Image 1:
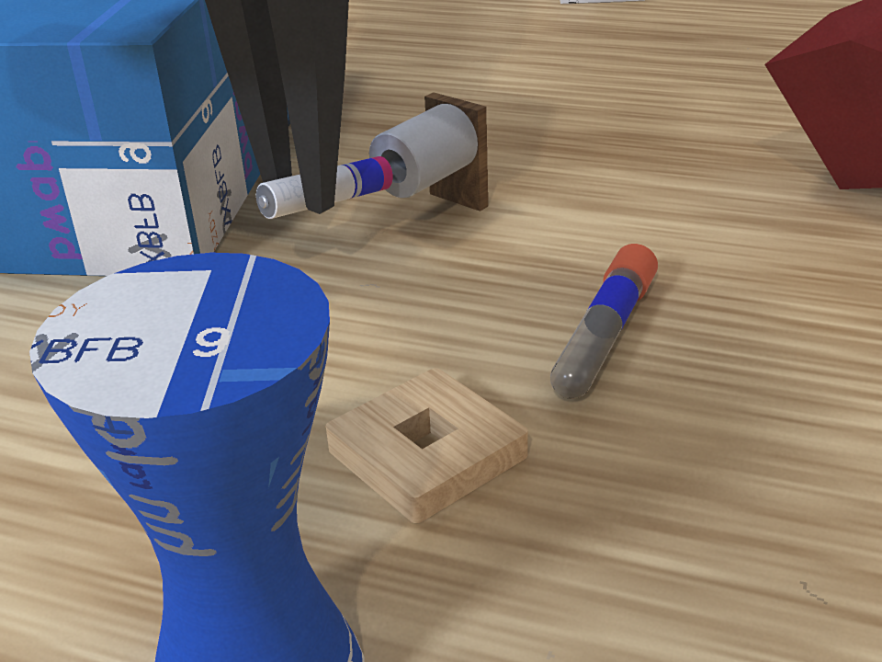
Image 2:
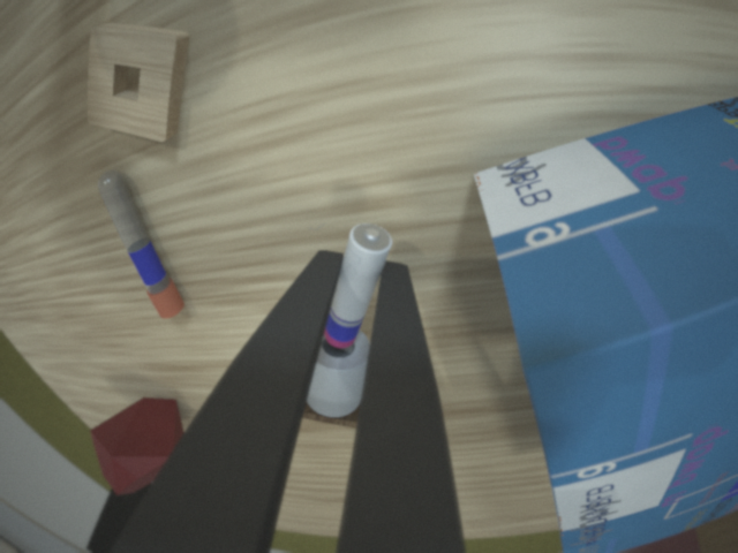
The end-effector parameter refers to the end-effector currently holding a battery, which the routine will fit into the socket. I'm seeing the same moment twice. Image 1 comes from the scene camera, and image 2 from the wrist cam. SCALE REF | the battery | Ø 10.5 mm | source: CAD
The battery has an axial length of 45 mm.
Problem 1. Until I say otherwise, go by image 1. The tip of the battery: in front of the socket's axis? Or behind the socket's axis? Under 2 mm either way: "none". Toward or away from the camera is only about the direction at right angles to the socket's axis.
none

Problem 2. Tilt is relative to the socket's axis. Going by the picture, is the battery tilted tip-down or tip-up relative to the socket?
tip-down

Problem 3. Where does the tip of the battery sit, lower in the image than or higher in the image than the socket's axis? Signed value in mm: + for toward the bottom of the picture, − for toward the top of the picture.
0

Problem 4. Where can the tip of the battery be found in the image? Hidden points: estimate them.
(382, 172)

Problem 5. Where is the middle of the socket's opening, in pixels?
(393, 166)

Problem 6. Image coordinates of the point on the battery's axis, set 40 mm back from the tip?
(277, 198)

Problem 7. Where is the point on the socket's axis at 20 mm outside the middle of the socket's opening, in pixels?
(349, 189)

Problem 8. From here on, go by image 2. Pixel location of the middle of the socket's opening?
(338, 345)

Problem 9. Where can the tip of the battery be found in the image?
(340, 334)

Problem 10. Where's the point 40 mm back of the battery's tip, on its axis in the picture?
(367, 248)

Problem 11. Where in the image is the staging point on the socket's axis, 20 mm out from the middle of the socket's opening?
(343, 301)

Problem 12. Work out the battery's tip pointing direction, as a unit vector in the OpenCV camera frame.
[-0.23, 0.65, 0.72]

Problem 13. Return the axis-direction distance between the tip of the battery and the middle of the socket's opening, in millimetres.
5 mm

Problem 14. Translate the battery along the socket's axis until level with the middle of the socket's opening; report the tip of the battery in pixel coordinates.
(339, 344)

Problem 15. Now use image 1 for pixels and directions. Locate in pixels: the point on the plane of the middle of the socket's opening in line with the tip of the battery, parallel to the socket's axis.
(393, 167)

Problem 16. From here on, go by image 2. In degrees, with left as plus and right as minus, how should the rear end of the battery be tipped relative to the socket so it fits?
+6°

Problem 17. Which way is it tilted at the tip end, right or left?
left
